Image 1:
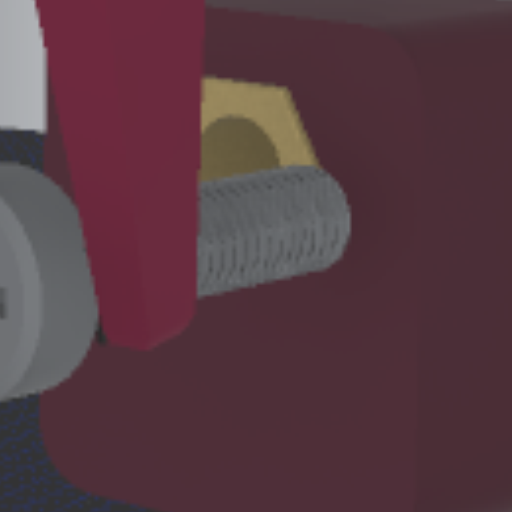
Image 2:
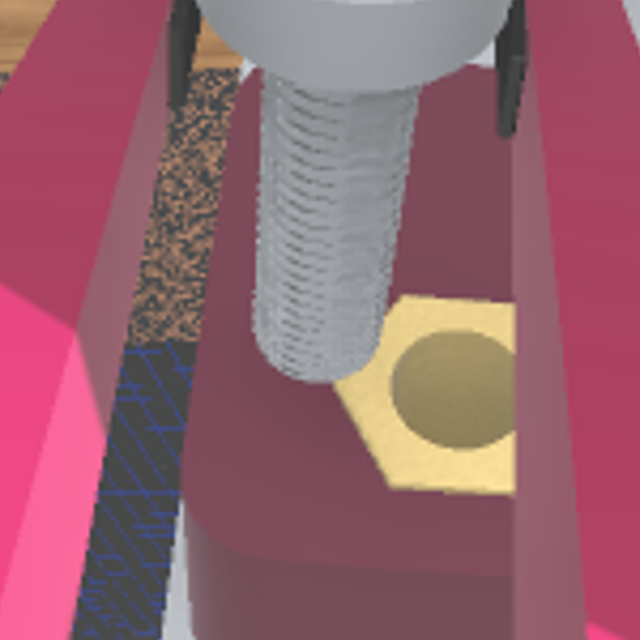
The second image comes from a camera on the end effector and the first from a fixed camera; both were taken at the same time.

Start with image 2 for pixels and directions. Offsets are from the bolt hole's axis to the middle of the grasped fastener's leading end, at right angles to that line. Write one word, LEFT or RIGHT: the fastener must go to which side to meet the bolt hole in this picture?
RIGHT

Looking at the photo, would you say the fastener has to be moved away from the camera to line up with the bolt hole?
No

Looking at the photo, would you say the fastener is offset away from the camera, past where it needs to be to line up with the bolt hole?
Yes

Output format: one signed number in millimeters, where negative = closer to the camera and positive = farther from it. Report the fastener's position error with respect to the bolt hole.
1.6
